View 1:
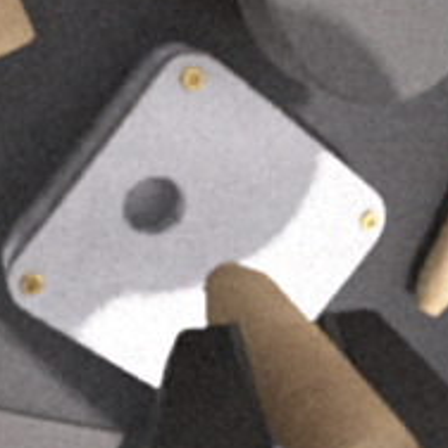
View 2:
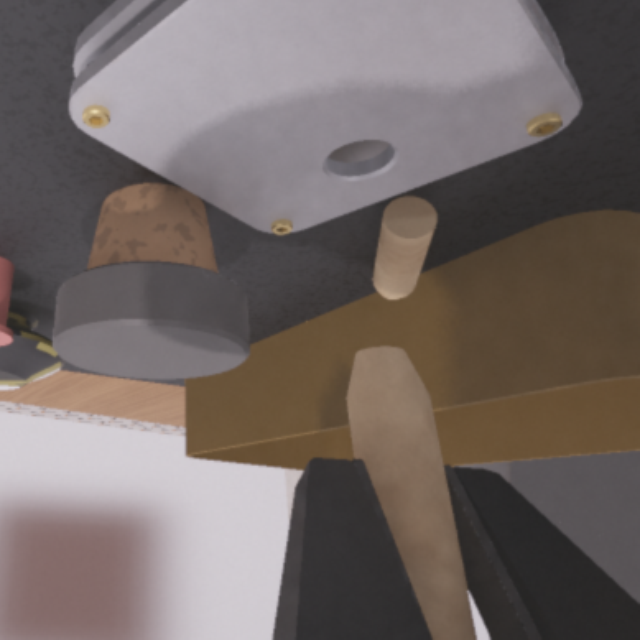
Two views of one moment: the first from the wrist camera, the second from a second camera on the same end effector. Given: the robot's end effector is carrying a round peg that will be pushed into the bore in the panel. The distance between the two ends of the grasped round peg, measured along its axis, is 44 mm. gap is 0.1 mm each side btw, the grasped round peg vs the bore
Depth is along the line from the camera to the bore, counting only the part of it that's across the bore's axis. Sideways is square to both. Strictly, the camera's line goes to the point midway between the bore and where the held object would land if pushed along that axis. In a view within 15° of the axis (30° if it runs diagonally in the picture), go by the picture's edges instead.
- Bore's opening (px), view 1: [154, 207]
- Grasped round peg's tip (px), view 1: [225, 283]
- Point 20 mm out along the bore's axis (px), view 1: [186, 251]
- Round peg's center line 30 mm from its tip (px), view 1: [313, 400]
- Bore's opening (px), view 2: [359, 161]
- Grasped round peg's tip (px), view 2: [379, 353]
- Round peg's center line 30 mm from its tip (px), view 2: [417, 582]
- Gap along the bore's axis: 34.3 mm
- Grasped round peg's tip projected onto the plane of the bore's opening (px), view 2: [349, 164]
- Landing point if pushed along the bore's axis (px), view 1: [162, 201]

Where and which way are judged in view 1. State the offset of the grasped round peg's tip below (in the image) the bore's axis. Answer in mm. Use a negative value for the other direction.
-1.2

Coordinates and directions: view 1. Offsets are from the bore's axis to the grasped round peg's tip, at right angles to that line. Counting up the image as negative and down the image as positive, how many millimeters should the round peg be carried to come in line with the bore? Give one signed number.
+1.2 mm

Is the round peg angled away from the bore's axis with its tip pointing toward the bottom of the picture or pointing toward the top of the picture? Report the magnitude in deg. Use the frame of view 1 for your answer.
0°

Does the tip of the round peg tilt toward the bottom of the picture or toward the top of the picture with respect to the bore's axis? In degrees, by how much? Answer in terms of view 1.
0°
